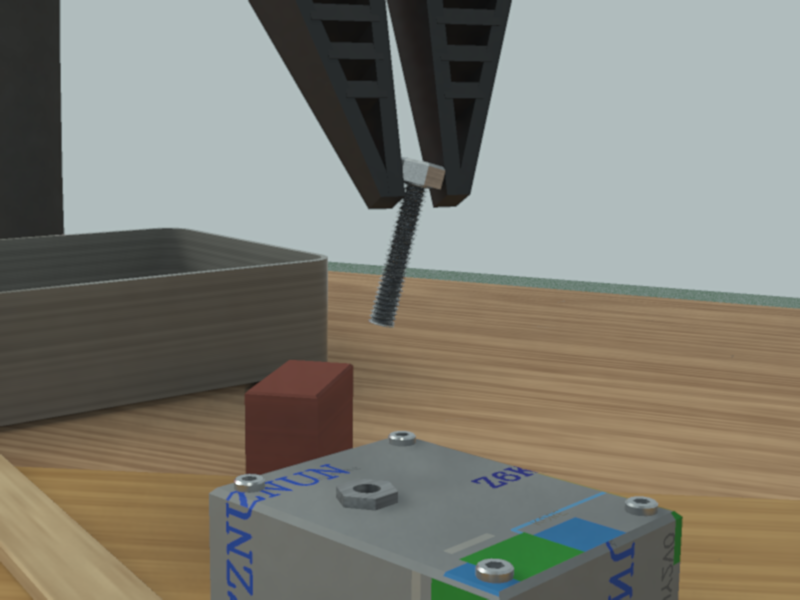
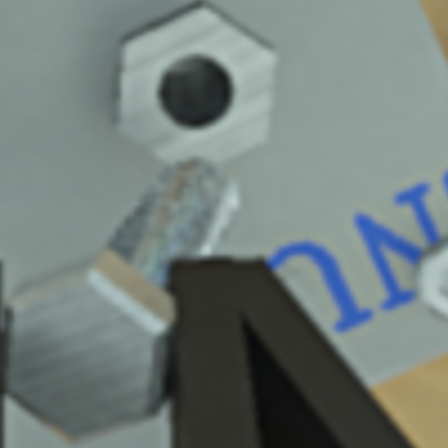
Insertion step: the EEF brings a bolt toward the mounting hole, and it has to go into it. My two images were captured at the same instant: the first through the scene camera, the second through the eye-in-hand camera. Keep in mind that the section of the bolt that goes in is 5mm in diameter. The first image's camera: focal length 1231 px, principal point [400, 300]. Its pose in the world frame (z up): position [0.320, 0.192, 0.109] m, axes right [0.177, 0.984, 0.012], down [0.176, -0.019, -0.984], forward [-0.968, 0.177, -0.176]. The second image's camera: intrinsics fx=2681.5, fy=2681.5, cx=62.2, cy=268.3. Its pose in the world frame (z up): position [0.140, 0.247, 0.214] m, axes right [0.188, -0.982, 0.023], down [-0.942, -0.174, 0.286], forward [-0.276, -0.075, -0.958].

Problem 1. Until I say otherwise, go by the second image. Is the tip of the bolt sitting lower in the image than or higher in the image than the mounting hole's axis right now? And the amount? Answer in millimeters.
0.9 mm higher

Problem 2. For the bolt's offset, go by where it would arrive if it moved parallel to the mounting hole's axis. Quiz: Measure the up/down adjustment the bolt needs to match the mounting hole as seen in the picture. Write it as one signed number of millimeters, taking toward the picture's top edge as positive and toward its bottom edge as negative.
-0.9 mm

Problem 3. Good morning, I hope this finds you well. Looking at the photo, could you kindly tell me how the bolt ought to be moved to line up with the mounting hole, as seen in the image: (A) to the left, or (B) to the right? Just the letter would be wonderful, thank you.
B

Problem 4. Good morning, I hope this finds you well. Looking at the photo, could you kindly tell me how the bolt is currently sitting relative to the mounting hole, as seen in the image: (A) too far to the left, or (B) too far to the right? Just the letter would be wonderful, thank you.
A

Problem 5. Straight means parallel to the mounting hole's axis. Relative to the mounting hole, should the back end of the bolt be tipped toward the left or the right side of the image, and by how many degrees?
Toward the right side, 14 degrees

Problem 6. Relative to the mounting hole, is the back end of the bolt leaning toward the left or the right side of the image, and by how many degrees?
Toward the left side, 14 degrees
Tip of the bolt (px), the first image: [381, 324]
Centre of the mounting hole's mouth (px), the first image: [366, 488]
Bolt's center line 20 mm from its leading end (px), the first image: [408, 218]
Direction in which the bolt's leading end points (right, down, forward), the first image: [-0.25, 0.97, 0.08]
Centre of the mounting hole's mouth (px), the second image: [196, 92]
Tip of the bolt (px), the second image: [196, 197]
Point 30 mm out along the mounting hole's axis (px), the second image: [232, 207]
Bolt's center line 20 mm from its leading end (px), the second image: [125, 297]
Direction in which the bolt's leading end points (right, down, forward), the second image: [0.23, -0.28, 0.93]
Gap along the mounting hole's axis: 31.2 mm
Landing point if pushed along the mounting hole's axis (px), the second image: [164, 79]
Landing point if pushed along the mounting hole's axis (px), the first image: [379, 488]

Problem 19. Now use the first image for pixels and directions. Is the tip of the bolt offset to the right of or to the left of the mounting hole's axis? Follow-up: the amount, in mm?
2.3 mm right

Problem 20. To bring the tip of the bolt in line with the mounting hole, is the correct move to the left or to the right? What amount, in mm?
2.3 mm left
